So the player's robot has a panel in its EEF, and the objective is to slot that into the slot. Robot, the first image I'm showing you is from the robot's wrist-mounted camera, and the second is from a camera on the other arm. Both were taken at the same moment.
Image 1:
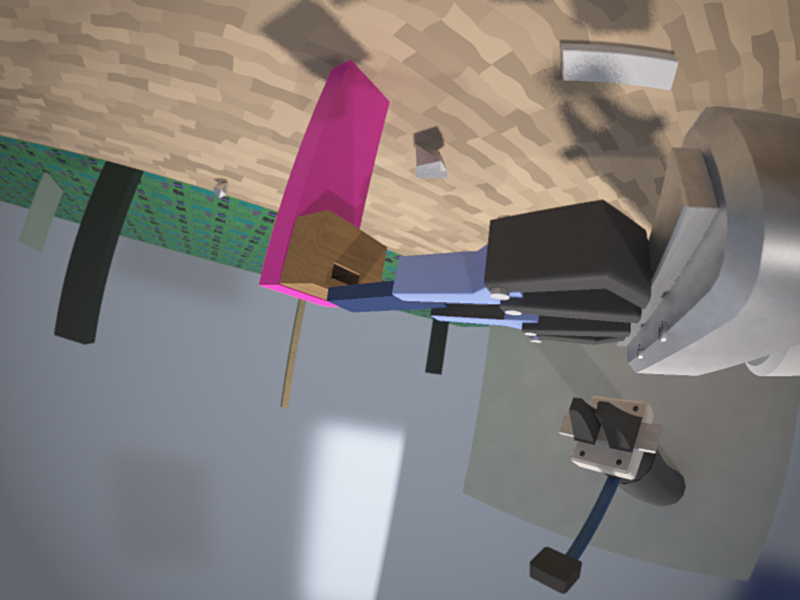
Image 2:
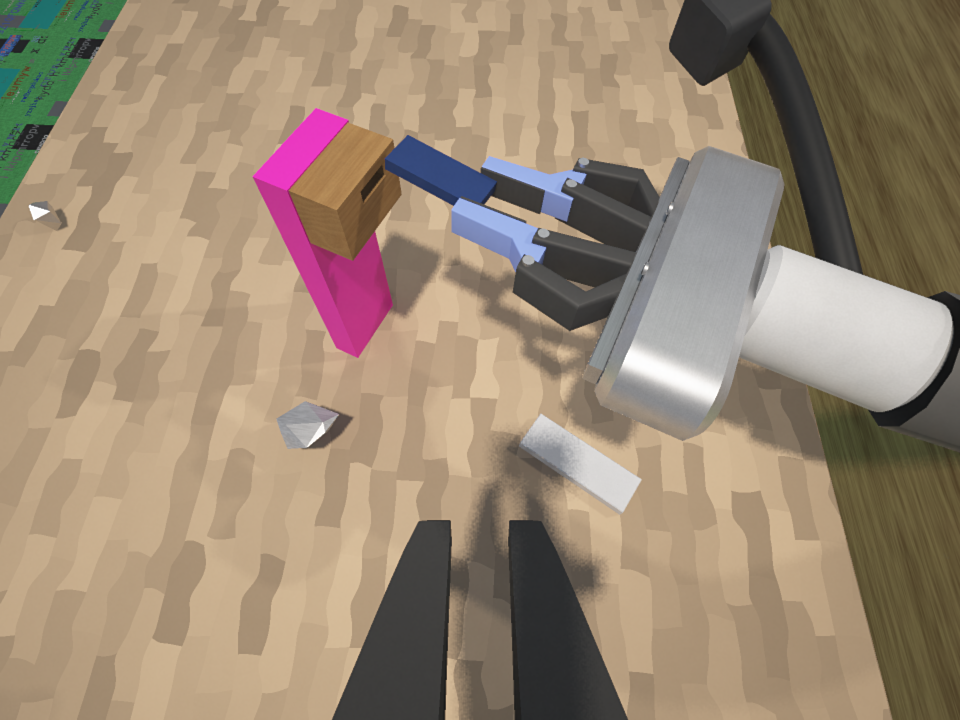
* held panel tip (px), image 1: (340, 300)
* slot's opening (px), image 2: (373, 183)
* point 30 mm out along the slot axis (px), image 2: (431, 206)
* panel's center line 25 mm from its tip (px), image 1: (390, 296)
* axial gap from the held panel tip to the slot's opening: 0.008 m
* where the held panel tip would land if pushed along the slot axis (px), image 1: (327, 299)
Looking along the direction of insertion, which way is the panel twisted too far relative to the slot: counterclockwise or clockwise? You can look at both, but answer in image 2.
clockwise
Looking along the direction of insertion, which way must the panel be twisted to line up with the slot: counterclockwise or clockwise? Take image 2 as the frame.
counterclockwise
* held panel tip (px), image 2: (396, 151)
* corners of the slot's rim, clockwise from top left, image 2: (383, 164), (385, 175), (364, 202), (361, 191)
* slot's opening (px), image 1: (346, 276)
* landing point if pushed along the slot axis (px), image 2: (379, 145)
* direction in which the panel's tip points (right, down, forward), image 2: [-0.86, -0.49, 0.10]
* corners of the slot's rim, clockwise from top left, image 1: (334, 263), (360, 275), (357, 288), (331, 277)
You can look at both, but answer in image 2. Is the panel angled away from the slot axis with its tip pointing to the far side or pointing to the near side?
near side
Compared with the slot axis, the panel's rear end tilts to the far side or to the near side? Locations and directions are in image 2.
far side
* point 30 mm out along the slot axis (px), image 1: (399, 275)
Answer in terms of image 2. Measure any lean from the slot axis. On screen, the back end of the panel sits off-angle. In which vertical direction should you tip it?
Up
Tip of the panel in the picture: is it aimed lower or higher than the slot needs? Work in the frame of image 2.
higher
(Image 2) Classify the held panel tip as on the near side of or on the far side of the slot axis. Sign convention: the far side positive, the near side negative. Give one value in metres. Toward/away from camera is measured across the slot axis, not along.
-0.004
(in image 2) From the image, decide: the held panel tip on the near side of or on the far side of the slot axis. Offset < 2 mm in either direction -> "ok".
near side
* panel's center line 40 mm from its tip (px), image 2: (475, 193)
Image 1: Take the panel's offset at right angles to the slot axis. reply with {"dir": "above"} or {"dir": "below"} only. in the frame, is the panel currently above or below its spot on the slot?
{"dir": "below"}
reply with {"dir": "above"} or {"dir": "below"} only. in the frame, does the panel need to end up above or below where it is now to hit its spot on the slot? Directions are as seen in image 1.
{"dir": "above"}
